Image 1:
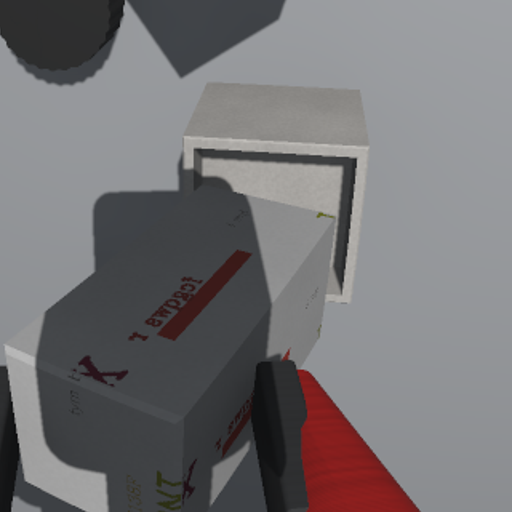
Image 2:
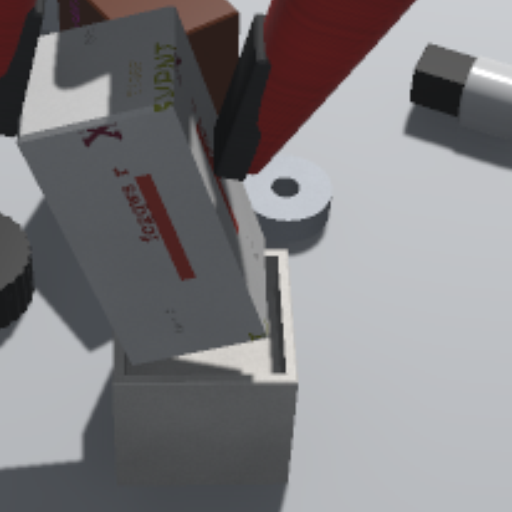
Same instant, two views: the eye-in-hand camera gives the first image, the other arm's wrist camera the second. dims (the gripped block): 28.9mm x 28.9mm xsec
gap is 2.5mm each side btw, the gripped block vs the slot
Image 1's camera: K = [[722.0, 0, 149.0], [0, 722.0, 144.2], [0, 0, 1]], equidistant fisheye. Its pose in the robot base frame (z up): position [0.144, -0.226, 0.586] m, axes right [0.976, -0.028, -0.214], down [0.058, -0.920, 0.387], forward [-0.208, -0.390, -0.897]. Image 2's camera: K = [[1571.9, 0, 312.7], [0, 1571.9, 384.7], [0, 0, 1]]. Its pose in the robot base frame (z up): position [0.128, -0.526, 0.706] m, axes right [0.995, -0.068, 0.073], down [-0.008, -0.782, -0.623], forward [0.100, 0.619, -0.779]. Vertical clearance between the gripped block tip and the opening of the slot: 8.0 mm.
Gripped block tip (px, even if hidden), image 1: (264, 260)
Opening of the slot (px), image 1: (271, 225)
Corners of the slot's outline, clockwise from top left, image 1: (193, 147), (357, 157), (341, 295), (193, 283)
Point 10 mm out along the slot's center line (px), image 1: (268, 248)
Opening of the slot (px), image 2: (203, 313)
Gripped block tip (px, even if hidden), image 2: (200, 302)
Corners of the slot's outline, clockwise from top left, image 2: (124, 255), (277, 256), (286, 373), (124, 375)
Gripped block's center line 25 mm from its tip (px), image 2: (163, 220)
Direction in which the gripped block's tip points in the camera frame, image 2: [0.24, 0.61, 0.75]
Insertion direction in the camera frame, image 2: [-0.07, 0.62, 0.78]
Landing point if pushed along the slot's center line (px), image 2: (200, 327)
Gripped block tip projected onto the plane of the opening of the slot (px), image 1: (266, 240)
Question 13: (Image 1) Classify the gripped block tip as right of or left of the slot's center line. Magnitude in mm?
0.6 mm left
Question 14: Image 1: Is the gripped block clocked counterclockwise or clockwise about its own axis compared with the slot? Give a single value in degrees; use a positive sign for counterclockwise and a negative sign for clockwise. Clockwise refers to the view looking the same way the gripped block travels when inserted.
-1
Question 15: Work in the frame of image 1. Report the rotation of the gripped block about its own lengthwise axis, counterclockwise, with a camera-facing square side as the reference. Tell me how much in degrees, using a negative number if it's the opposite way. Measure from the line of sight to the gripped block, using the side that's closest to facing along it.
30
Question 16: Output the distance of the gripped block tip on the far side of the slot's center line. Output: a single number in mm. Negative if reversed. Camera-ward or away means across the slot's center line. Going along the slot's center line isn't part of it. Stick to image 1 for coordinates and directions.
4.1
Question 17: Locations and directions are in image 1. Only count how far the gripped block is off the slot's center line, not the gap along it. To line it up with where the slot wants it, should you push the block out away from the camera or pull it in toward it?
Pull in
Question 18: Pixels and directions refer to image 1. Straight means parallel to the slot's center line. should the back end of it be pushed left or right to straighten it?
right
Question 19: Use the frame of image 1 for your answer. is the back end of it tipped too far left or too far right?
left
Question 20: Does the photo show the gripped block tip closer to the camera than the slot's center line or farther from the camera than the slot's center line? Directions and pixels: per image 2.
Closer
